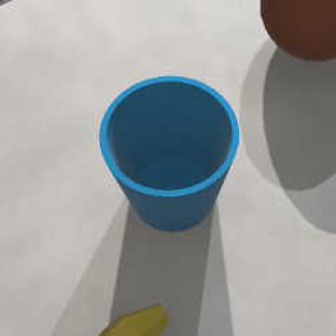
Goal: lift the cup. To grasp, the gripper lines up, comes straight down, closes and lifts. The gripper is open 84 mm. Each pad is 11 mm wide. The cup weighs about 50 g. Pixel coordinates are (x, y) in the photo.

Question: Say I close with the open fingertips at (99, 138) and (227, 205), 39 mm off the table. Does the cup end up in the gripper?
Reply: Yes.
